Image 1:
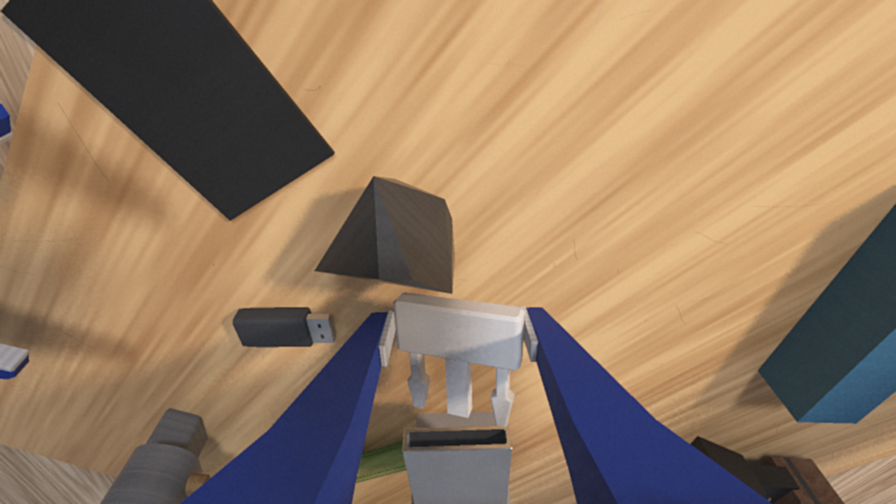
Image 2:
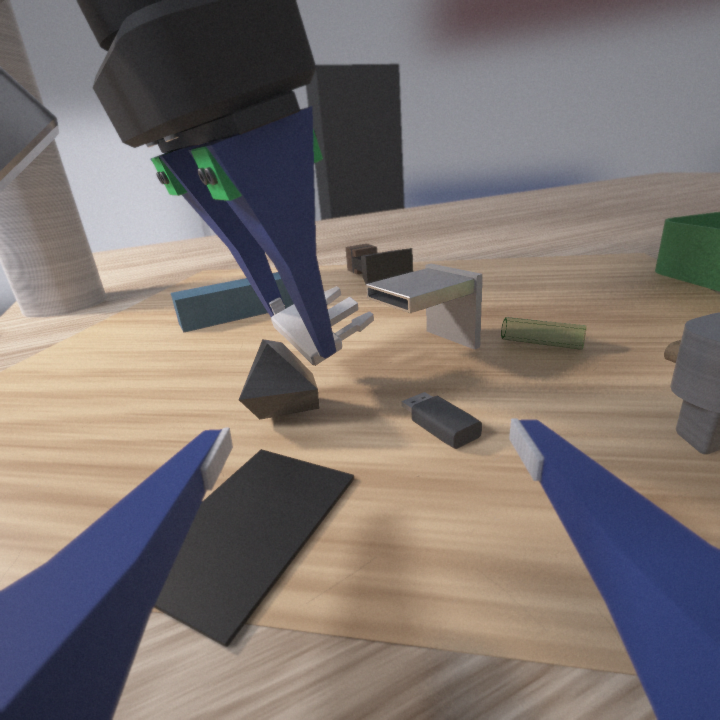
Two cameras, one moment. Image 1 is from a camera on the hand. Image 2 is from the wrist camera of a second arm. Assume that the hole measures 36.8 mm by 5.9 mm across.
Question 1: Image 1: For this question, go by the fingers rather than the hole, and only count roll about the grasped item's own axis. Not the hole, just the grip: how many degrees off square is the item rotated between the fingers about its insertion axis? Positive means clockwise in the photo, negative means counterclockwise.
19°
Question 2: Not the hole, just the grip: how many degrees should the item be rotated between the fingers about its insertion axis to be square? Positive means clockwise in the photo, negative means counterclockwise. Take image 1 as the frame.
-19°
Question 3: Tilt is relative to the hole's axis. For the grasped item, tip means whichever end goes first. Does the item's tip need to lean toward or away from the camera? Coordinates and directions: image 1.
It needs to lean away from the camera.
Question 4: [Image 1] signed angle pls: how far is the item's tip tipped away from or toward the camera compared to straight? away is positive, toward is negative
-15°
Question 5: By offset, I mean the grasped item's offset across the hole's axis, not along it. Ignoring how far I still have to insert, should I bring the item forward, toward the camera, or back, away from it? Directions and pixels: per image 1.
I should bring it back.
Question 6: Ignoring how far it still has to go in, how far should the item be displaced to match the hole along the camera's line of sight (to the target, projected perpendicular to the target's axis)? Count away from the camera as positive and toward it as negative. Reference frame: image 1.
+2 mm
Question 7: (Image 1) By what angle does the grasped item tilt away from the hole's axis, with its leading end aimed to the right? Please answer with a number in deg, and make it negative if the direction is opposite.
-1
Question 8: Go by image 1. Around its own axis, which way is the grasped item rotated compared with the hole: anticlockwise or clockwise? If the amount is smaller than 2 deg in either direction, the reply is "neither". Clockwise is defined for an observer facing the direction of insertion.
clockwise
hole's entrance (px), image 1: [456, 437]
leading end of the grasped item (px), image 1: [460, 411]
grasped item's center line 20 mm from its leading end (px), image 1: [458, 362]
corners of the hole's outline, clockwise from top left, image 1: [407, 431], [505, 428], [507, 444], [406, 447]
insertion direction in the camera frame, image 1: [0.05, 0.80, 0.59]
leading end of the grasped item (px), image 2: [354, 302]
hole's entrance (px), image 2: [386, 298]
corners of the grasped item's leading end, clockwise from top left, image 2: [336, 285], [373, 314], [374, 321], [337, 292]
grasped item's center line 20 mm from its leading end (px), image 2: [324, 321]
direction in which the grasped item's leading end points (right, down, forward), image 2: [0.78, -0.52, 0.35]
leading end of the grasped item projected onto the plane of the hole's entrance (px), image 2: [384, 294]
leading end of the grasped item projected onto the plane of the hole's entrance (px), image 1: [461, 442]
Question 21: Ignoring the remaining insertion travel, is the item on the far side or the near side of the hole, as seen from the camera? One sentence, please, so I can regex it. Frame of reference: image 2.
It is on the far side.
